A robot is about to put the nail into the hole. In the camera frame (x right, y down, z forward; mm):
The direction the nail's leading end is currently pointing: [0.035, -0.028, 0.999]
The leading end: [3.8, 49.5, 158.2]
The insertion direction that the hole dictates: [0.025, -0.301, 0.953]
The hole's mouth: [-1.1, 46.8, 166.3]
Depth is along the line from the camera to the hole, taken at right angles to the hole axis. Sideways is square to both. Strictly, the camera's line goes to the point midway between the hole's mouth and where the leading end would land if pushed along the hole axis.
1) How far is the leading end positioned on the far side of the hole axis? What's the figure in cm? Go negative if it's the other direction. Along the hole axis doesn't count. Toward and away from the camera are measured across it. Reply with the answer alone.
0.00
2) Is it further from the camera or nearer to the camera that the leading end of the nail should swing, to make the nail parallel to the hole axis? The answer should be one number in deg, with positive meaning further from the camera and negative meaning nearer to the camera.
-15.9
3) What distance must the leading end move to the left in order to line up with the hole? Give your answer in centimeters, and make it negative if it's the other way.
0.52
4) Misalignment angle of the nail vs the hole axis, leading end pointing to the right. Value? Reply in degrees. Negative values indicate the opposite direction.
1.0
